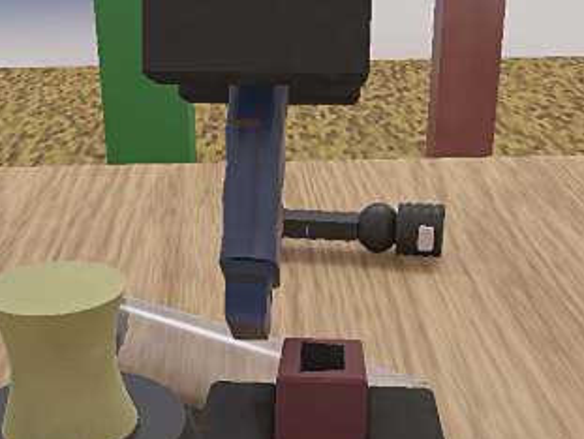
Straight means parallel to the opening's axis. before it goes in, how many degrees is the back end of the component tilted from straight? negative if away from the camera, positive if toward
-22.7°

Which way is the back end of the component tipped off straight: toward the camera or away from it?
The back end is tipped away from the camera.

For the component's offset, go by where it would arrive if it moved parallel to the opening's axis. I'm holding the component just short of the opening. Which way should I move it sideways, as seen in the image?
Right.
